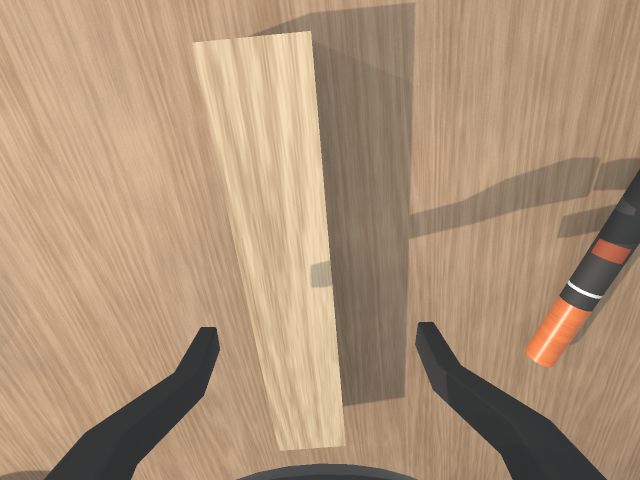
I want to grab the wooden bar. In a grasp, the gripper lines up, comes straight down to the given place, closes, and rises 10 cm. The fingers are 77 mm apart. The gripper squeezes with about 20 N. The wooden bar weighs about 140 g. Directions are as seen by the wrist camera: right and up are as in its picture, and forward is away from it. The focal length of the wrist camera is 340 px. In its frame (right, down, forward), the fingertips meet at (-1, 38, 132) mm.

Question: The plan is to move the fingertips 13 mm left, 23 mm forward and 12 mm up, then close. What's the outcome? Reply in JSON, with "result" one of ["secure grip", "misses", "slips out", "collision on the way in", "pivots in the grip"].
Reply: {"result": "misses"}

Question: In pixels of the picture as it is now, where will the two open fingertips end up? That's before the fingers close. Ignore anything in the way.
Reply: (205, 298) and (374, 295)

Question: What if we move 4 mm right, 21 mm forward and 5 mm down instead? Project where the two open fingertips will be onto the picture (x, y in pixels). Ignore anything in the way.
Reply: (241, 336) and (412, 332)

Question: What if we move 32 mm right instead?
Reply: (301, 338) and (499, 334)
